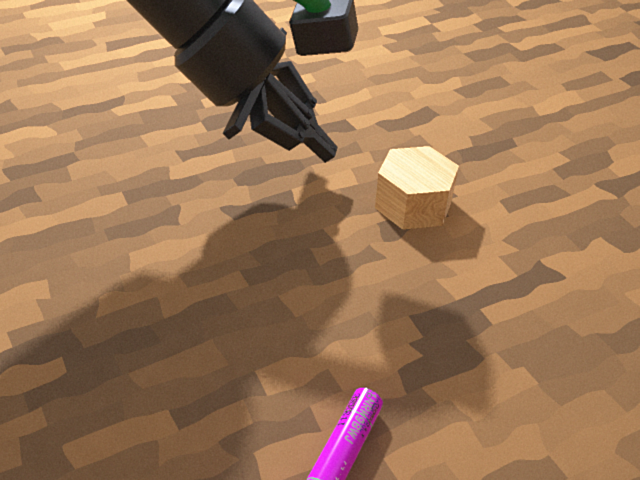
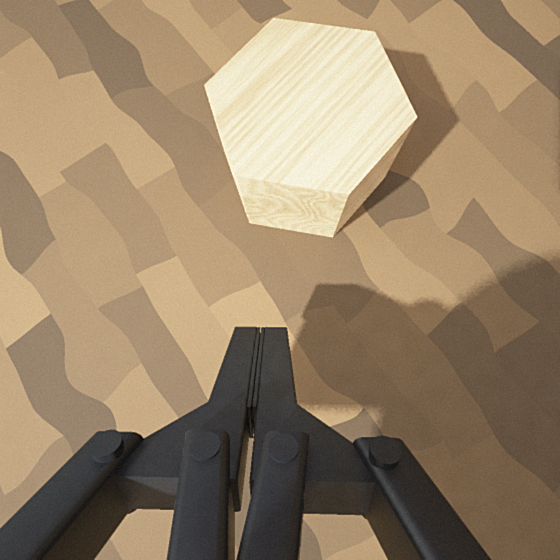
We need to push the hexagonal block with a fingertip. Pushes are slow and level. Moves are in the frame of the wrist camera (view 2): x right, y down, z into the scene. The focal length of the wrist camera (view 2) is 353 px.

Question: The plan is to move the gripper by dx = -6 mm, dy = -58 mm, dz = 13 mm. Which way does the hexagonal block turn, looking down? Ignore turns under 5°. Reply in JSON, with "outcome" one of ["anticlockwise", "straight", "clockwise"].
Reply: {"outcome": "clockwise"}

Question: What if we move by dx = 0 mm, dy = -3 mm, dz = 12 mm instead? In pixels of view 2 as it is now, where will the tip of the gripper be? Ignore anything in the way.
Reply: (263, 324)
